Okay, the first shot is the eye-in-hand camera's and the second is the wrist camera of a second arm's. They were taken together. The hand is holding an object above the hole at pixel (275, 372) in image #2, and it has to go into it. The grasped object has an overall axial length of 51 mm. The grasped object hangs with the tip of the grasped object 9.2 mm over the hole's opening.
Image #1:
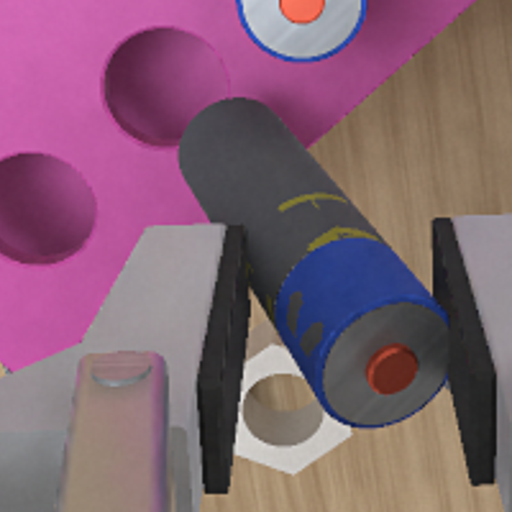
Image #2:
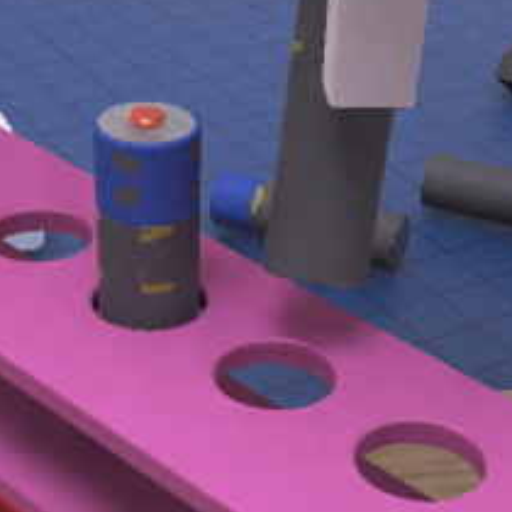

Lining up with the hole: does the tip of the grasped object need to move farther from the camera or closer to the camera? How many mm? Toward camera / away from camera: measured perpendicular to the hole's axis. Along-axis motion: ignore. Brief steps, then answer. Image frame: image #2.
Image #2: leading end at [314, 277], hole at [275, 372]
Image #1: leading end at [232, 148], hole at [165, 89]
Let g be the gap along the axis, d the offset away from image #2's camera, and s the offset to the right in image #2
s ≈ 4.5 mm
In image #2 it looks 13.1 mm out along the axis: 0.83 g + 0.56 d - 0.01 s = 13.1
In image #1 it looks 10.8 mm across the axis (right is positive): 0.94 d + 0.35 s = 10.8
Solving: g = 9.2 mm, d = 9.8 mm
Final answer: Closer, 9.8 mm

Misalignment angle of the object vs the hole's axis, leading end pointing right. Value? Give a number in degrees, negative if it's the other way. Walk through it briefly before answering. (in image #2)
Leading end at [314, 277]
20 mm back along its center line: [336, 125]
If it were straight, that would be at [324, 138]
The difference has a component of 12.5 px right
At about 7.78 px/mm, that's 12.5 / 7.78 = 1.6 mm
Its rear end leans asin(1.6 / 20) = 5° that way, so its leading end points left
Final answer: -5

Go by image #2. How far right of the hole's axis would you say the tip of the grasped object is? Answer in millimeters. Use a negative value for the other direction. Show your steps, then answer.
Leading end at [314, 277], hole at [275, 372]
Gap along the axis ≈ 9.2 mm
Pushed straight in, it lands at [310, 335]
Its miss has a component of 32.6 px right
Scale that way ≈ 7.31 px/mm
Offset = 32.6 / 7.31 = 4.5 mm
Final answer: 4.5

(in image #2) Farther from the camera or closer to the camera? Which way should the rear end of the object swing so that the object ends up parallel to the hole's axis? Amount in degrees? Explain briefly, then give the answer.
If it were straight, the object would be seen about 60° from end-on
It's seen about 81° from end-on
Its rear end leans 81 - 60 = 21° farther from the camera, so its leading end points closer to the camera
Final answer: Closer, 21 degrees
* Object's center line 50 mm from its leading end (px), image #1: [389, 365]
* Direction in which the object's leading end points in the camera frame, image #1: [-0.35, -0.37, 0.86]
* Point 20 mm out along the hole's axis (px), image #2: [282, 238]
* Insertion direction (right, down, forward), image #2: [-0.04, 0.77, 0.64]
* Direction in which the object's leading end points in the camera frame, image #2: [-0.14, 0.94, 0.32]
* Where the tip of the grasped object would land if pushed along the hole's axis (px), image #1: [236, 127]

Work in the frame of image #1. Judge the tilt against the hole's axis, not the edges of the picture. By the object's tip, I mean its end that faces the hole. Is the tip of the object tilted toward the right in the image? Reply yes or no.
no

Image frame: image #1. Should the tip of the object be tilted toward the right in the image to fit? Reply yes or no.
yes
